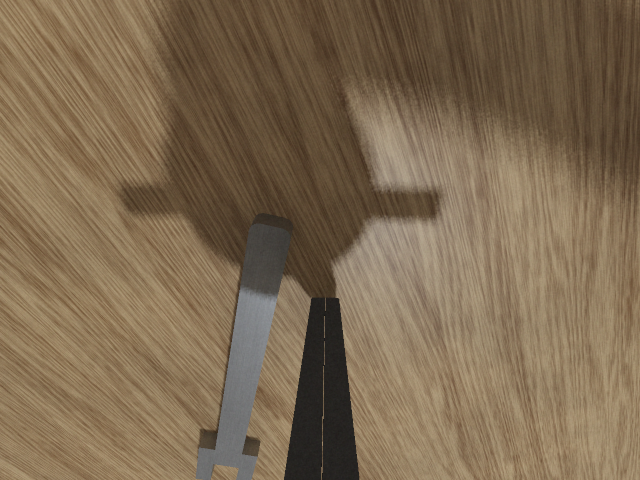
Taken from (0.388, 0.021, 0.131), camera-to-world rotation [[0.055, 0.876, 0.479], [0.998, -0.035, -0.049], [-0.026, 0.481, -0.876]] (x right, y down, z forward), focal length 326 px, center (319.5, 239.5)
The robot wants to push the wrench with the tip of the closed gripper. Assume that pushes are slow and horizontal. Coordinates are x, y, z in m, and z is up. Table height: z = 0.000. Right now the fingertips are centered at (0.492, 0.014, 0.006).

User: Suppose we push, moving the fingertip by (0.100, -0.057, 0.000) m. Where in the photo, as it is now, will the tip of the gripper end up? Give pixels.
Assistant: (244, 426)

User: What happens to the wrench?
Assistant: It slides along with almost no turn.
